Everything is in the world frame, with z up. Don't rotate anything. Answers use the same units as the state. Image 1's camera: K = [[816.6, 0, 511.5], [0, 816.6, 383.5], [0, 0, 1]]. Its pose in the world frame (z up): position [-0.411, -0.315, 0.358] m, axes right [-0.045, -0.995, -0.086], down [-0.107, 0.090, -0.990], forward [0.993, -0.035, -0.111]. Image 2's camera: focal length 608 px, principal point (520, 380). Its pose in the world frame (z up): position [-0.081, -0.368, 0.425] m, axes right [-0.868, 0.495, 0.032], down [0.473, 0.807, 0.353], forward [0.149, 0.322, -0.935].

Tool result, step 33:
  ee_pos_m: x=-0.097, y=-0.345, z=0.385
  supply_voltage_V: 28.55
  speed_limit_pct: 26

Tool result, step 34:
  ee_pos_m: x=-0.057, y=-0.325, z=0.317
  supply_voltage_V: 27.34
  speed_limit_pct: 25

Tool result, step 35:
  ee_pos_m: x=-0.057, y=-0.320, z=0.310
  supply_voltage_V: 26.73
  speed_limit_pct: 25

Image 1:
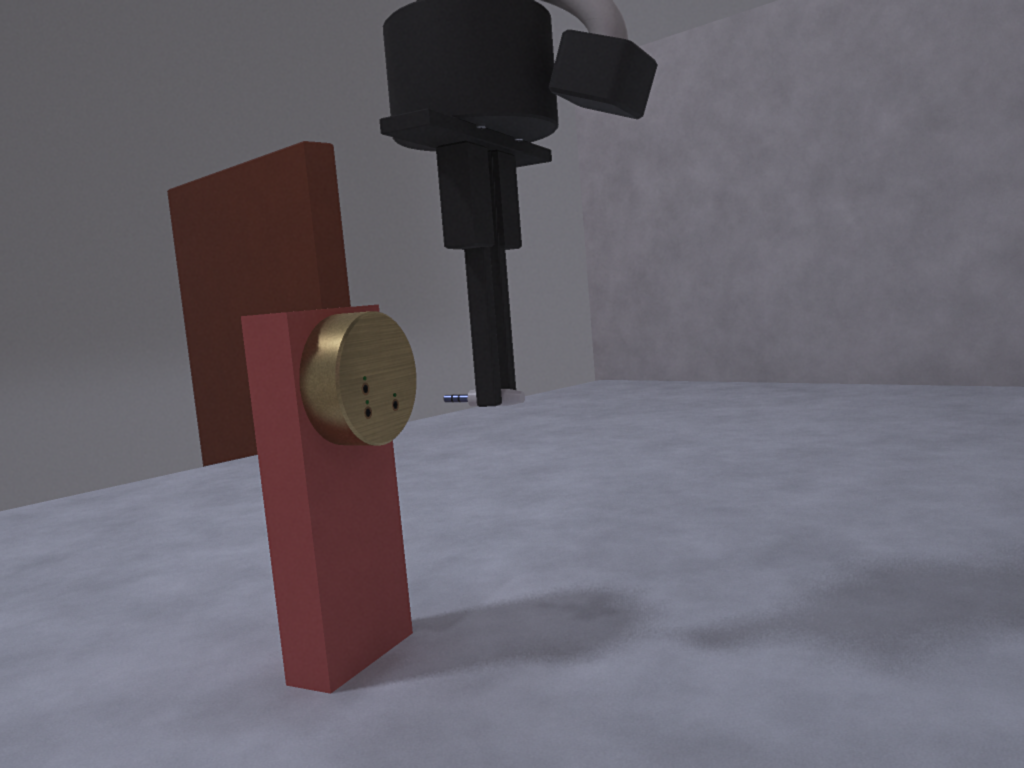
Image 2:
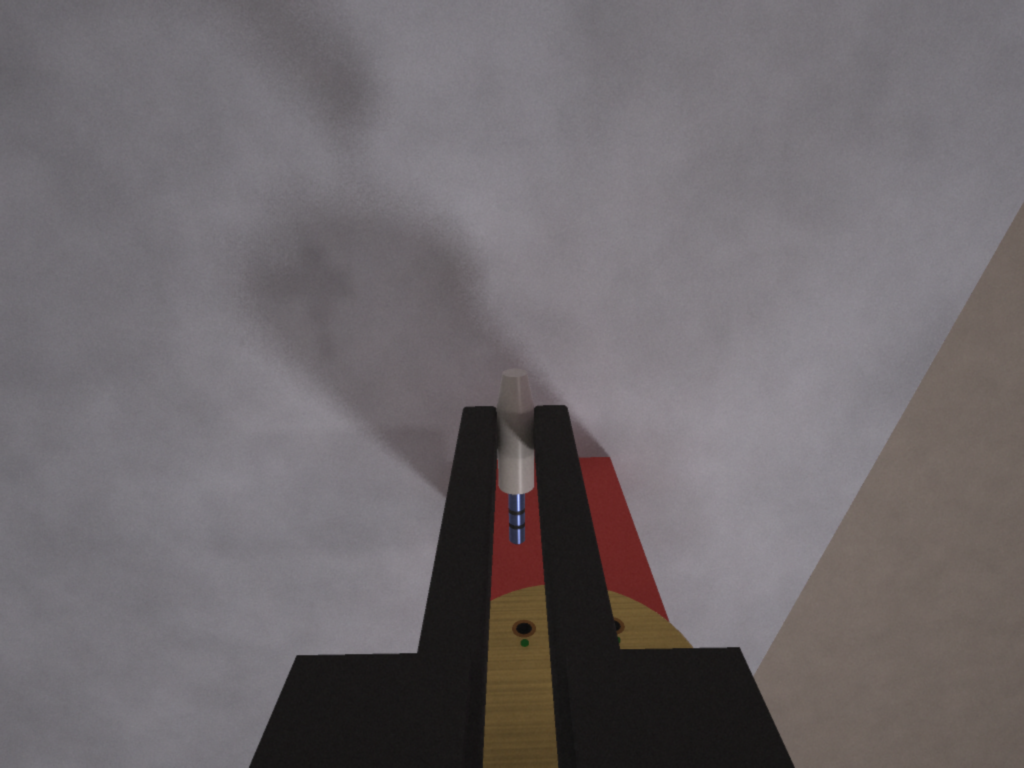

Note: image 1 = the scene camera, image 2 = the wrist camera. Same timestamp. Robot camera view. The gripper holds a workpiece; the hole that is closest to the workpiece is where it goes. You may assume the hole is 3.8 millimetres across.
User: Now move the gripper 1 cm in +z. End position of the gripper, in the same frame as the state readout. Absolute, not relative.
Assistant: x=-0.057, y=-0.320, z=0.320
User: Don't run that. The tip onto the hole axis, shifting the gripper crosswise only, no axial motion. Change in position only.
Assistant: x=-0.001, y=0.001, z=-0.002
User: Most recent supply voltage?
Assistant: 26.73 V
